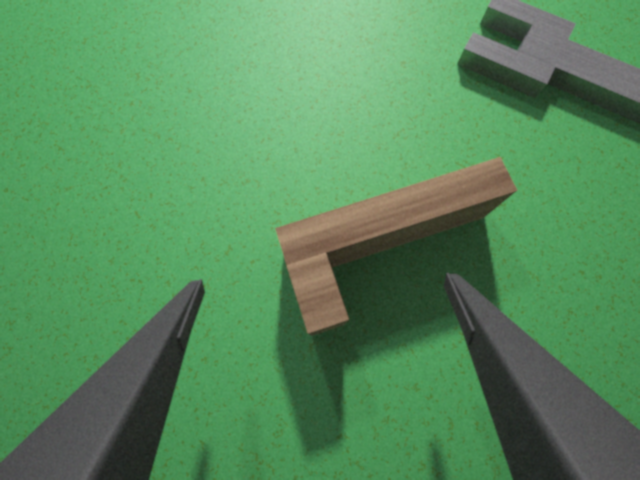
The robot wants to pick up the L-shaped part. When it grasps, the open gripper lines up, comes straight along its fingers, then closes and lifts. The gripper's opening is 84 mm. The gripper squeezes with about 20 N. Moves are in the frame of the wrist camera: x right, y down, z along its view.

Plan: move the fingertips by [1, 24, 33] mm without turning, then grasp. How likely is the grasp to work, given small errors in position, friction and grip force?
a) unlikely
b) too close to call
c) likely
b
